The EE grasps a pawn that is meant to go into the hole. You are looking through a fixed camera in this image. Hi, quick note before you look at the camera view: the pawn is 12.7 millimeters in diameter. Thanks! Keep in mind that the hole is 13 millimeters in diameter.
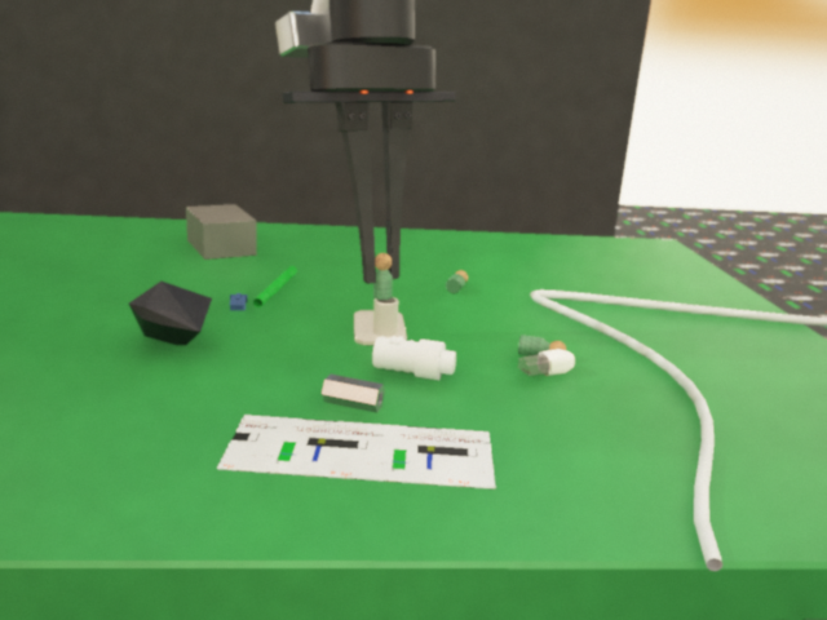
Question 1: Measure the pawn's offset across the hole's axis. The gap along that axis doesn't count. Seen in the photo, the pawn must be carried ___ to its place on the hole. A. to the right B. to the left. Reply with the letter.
A

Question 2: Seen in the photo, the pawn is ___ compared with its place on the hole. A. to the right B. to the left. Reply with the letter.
B
